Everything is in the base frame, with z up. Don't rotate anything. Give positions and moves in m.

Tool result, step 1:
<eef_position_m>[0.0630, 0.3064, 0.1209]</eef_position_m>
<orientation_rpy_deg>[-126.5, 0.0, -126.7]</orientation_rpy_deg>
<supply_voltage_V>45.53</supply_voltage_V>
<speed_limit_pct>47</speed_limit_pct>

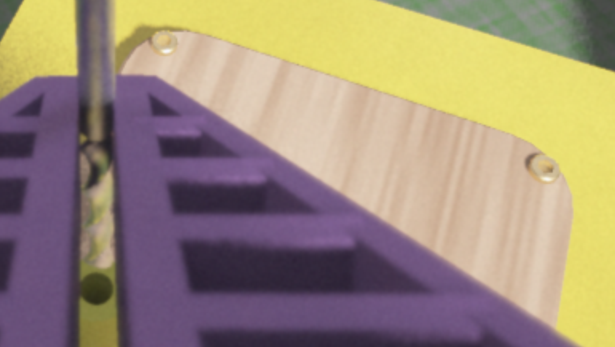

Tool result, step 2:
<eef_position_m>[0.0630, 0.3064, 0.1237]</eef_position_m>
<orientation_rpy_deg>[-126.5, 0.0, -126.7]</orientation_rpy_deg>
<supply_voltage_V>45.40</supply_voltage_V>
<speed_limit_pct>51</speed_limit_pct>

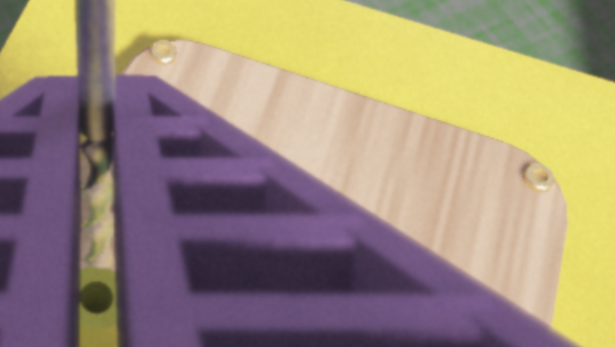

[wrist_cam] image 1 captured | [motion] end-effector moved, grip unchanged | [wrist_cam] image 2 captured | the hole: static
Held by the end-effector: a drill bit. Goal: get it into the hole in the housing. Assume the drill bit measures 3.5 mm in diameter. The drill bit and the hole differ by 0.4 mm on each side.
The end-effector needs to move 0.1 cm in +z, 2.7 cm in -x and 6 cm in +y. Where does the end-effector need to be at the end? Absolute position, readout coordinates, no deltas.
[0.0360, 0.3664, 0.1247]
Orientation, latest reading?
[-126.5, 0.0, -126.7]
